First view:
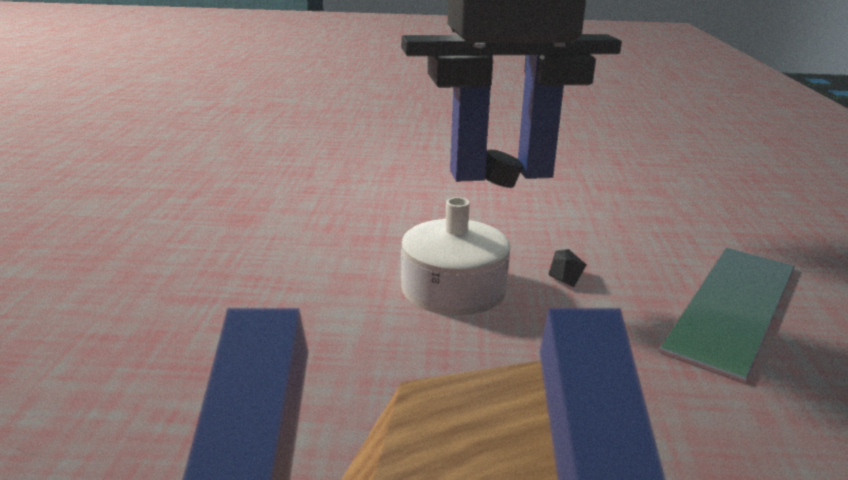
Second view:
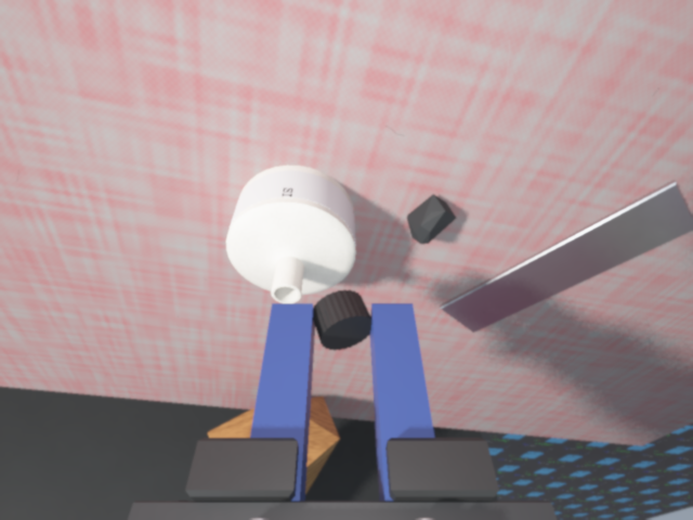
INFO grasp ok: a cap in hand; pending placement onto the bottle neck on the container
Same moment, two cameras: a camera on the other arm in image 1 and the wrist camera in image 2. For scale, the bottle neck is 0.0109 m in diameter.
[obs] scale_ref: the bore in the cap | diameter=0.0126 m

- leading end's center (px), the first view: [496, 179]
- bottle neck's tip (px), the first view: [458, 201]
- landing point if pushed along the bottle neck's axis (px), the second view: [337, 287]
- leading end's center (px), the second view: [337, 307]
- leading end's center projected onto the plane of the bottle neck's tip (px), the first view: [495, 196]
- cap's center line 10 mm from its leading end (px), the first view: [504, 159]
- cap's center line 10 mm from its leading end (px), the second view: [346, 331]
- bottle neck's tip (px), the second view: [286, 294]
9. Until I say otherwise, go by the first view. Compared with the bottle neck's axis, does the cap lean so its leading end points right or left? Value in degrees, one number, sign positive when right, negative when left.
-18
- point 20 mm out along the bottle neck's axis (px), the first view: [460, 161]
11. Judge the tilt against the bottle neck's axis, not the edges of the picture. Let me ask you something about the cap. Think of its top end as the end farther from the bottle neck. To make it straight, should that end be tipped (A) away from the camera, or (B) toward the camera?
B
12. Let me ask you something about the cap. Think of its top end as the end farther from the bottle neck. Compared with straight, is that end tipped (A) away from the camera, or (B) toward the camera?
A
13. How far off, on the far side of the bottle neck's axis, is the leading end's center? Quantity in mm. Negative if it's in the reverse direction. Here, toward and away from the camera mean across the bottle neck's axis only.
8.5
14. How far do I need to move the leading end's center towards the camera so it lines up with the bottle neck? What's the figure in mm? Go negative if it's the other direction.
8.5
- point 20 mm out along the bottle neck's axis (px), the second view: [280, 341]
